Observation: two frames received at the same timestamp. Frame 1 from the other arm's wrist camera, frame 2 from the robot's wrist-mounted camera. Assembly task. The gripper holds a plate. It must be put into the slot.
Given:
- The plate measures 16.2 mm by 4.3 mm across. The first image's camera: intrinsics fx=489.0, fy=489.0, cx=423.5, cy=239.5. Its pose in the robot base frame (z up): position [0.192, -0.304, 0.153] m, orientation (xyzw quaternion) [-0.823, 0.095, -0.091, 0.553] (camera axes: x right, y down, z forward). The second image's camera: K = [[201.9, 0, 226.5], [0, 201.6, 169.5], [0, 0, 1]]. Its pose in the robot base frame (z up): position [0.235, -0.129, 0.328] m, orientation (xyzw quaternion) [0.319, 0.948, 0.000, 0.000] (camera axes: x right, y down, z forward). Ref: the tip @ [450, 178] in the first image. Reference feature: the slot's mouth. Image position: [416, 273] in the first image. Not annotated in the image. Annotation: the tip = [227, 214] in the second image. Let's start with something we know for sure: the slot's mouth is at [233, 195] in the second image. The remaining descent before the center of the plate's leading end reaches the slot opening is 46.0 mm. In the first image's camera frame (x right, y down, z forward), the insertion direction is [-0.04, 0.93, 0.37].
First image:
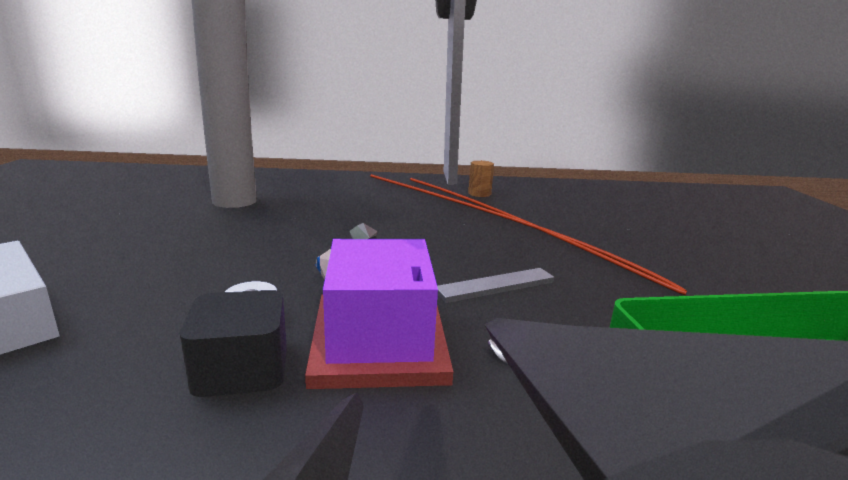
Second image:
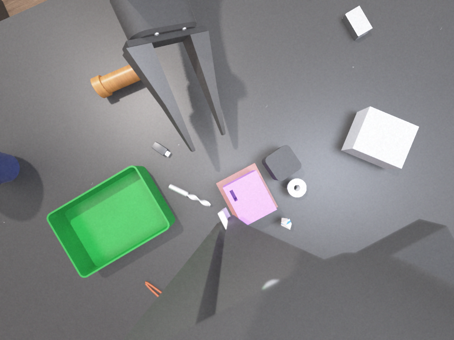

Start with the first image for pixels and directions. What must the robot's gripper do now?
Tilt the plate's back end 9° away from the camera, pivoting on its tip. Shift the plate 14 mm left and 12 mm towards the camera. Then push it straight in.
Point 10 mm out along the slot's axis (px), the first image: [417, 255]
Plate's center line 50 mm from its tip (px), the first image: [454, 70]
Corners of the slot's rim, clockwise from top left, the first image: [410, 266], [420, 266], [423, 281], [413, 281]
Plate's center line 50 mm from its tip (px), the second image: [226, 217]
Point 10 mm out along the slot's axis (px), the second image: [233, 196]
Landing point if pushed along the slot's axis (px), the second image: [227, 207]
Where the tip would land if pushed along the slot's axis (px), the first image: [444, 265]
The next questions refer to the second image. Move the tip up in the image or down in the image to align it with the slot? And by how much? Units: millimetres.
Up, 16 mm
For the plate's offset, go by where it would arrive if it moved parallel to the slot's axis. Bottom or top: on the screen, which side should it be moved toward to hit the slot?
top
